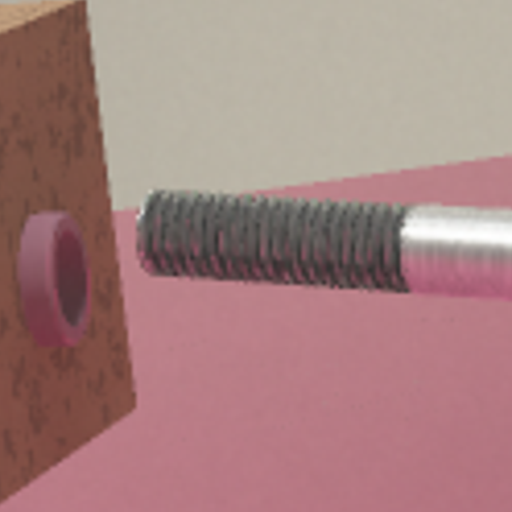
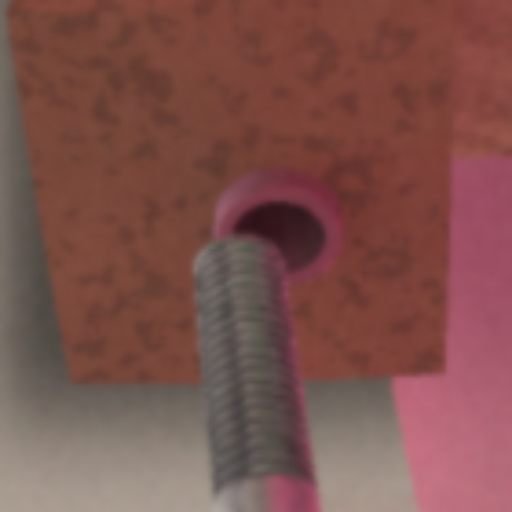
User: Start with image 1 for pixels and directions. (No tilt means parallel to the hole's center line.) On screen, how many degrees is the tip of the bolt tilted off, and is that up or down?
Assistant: 7°, up
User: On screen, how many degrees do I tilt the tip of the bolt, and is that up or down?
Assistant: 7°, down
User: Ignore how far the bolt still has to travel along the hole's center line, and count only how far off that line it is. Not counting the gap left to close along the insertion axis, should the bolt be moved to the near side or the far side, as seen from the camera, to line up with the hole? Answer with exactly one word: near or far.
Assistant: near
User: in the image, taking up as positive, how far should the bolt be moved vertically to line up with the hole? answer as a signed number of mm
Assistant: -4.5 mm
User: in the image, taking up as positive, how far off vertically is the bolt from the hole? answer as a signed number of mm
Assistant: +4.5 mm
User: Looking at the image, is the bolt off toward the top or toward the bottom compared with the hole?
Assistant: It's off toward the top of the image.
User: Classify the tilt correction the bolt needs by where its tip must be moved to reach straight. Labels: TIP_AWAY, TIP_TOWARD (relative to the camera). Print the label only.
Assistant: TIP_TOWARD
